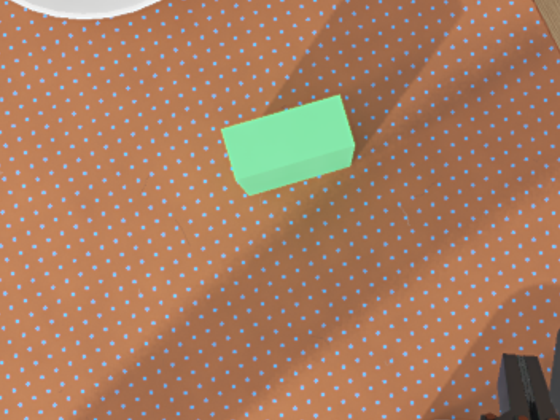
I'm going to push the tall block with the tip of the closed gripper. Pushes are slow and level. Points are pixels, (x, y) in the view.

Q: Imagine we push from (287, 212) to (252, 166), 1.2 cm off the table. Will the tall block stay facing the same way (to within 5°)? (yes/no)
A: no

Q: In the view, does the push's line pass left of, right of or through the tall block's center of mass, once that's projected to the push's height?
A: Left of it

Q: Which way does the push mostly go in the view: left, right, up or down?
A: up
